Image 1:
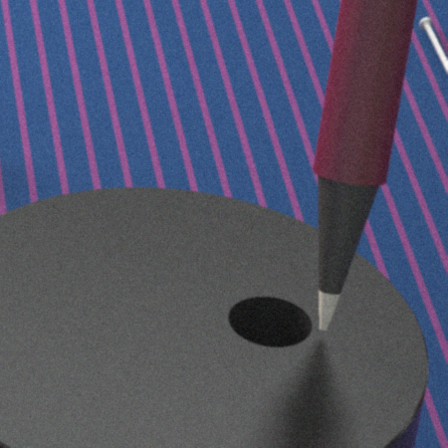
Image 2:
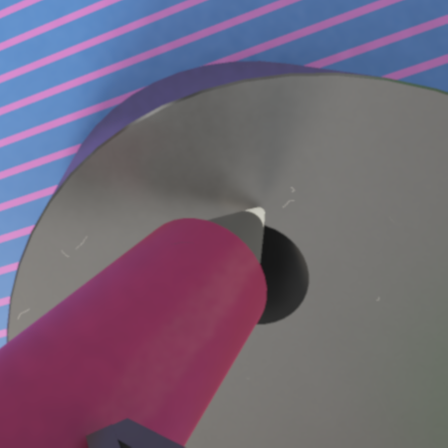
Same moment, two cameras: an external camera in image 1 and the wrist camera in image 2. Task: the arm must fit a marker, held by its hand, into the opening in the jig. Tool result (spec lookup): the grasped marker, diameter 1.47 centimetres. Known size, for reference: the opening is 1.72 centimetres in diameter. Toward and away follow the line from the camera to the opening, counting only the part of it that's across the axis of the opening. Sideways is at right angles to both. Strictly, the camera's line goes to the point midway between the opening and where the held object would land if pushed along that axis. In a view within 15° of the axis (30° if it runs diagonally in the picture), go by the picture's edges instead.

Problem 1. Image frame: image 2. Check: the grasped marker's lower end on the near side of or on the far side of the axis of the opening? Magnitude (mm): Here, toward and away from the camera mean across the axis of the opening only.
Near side, 9 mm
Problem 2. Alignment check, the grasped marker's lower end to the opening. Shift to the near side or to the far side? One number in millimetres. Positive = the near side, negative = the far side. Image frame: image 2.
-9
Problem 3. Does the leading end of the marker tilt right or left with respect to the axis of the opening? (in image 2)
Right
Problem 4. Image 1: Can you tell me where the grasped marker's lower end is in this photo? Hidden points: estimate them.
(323, 329)
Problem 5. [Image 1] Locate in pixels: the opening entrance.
(270, 321)
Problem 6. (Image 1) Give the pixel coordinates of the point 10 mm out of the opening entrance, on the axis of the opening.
(276, 282)
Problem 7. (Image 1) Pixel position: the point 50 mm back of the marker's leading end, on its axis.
(364, 88)
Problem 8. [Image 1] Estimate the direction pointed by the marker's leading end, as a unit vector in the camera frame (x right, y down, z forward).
[-0.13, 0.97, 0.21]
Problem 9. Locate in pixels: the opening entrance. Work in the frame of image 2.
(250, 273)
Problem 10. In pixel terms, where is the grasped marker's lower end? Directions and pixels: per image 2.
(259, 211)
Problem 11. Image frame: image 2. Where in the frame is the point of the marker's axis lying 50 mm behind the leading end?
(145, 338)
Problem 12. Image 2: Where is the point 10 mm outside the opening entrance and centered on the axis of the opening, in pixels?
(262, 297)
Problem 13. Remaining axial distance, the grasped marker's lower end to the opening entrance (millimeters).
2 mm
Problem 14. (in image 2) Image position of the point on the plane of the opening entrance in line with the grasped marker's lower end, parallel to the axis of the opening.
(257, 208)
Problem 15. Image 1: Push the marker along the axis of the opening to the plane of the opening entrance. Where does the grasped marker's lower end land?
(321, 336)
